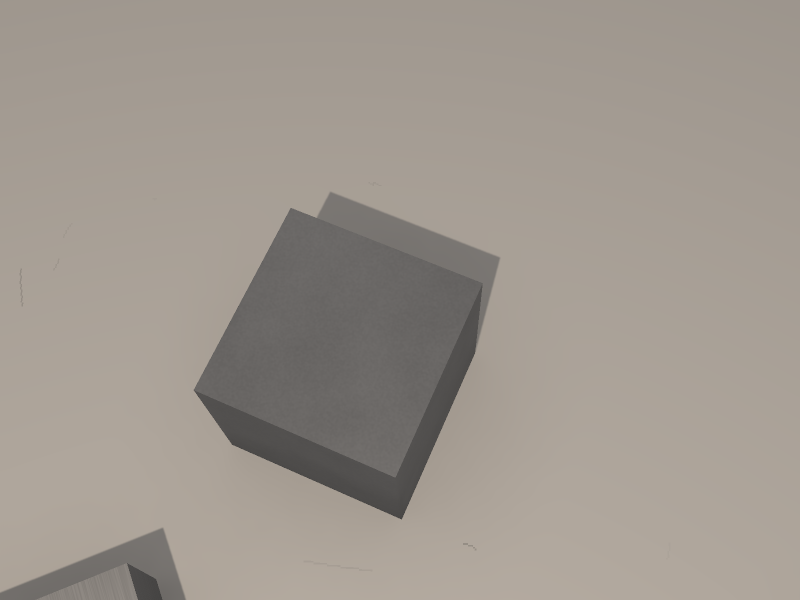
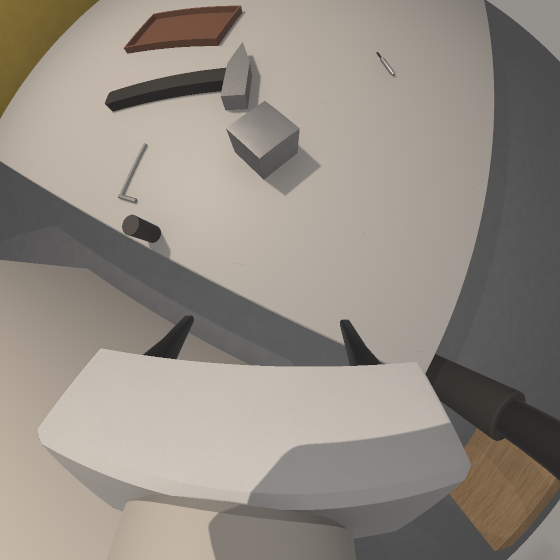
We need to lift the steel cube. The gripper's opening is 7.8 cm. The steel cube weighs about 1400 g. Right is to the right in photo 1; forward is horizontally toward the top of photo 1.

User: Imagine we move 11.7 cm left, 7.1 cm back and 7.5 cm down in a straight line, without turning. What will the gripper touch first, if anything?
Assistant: Nothing
